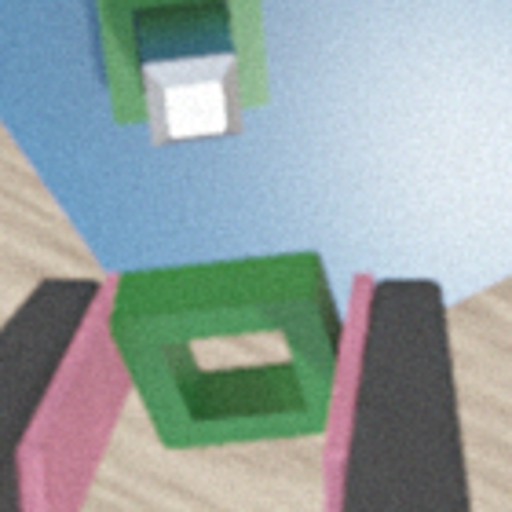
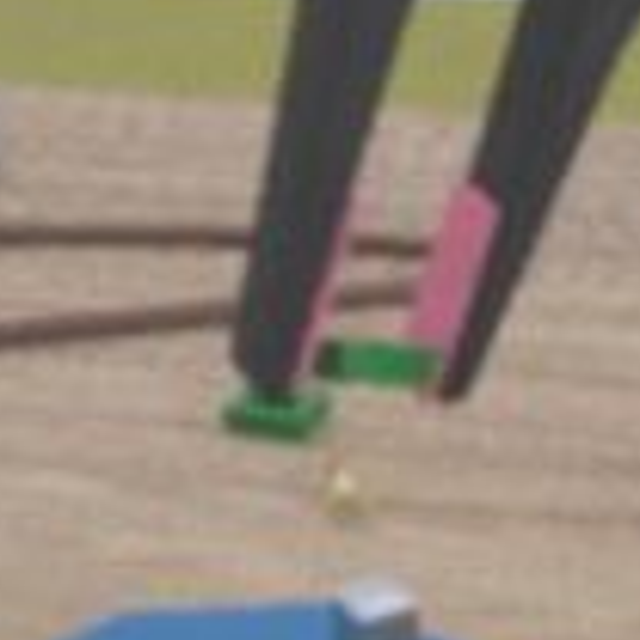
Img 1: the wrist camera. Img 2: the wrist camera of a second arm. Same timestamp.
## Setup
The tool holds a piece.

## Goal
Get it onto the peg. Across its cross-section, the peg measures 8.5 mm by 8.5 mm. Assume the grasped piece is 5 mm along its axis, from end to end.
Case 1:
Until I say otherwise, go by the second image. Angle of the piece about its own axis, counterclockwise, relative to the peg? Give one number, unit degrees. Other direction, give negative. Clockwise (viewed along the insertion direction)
+9

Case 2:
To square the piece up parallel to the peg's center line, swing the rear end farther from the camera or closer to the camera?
closer

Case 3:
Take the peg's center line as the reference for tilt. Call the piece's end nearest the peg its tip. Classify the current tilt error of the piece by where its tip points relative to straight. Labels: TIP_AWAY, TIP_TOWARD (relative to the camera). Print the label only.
TIP_TOWARD

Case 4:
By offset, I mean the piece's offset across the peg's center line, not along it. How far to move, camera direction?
3.6 mm toward the camera.

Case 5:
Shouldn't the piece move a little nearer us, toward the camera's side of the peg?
Yes

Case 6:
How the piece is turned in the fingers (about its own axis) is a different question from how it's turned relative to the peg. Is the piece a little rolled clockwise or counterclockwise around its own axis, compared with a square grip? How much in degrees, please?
counterclockwise, 9 deg
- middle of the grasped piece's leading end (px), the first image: [243, 325]
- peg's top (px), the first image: [195, 109]
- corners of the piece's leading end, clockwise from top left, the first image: [115, 269], [319, 245], [362, 378], [173, 399]
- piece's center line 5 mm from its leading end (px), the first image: [235, 376]
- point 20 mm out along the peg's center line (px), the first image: [214, 222]
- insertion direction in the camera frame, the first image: [-0.22, -0.40, 0.89]
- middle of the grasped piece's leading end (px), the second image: [350, 380]
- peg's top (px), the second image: [374, 587]
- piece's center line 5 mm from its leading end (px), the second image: [354, 341]
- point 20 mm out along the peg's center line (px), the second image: [375, 449]
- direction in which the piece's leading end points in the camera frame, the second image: [-0.09, 0.99, 0.07]
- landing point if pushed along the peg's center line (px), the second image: [350, 574]
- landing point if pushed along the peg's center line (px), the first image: [212, 153]

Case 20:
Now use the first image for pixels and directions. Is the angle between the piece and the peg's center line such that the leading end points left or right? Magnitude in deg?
right, 14 deg

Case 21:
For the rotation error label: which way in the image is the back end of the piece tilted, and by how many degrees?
Left, 14°

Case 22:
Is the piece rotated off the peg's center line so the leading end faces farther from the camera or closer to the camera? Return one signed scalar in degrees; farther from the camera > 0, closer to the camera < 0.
-14

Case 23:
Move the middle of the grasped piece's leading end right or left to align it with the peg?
left

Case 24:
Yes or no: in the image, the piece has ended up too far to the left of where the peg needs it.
No
